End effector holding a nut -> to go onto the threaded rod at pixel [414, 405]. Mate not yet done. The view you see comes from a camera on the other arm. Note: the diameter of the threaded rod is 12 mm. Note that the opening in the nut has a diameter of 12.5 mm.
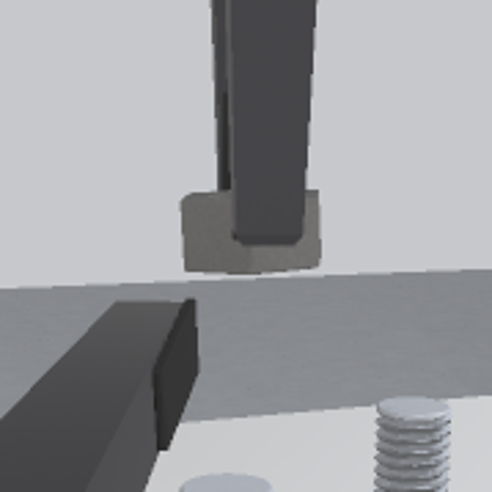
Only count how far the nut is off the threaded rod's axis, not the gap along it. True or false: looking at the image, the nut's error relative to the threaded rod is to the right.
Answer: False
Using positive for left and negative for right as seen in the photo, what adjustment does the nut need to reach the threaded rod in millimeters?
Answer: -24.4 mm
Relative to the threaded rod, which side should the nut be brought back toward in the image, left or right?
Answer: Right
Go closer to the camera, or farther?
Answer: Farther.
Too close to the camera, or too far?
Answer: Too close.
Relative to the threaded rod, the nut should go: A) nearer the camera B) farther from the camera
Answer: B
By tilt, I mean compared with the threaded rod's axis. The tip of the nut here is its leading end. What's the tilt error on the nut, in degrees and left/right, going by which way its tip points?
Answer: 4° right
